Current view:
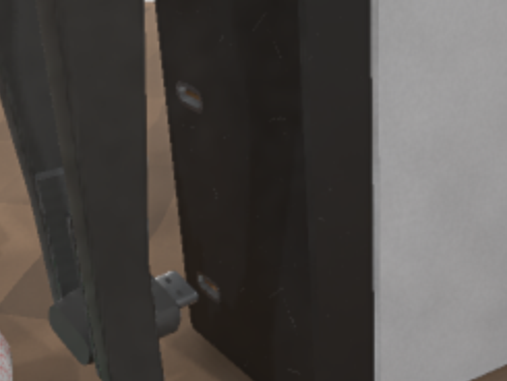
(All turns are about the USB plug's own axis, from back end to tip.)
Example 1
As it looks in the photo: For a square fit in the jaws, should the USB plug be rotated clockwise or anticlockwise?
Anticlockwise

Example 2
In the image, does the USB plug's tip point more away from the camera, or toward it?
Away
